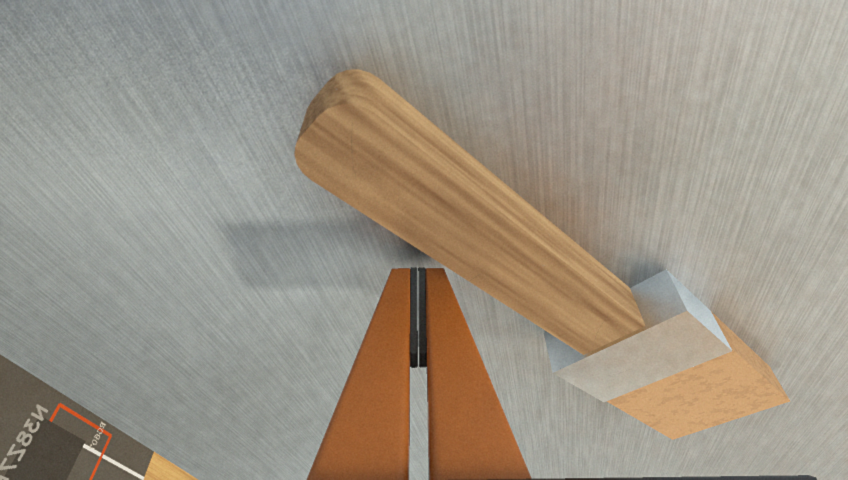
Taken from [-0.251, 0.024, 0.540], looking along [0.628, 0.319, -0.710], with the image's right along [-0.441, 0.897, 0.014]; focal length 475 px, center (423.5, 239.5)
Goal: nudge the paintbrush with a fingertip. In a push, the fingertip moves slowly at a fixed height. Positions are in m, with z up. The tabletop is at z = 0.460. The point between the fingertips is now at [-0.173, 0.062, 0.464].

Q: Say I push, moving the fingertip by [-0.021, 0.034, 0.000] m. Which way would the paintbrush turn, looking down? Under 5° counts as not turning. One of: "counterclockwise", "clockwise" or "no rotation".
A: clockwise
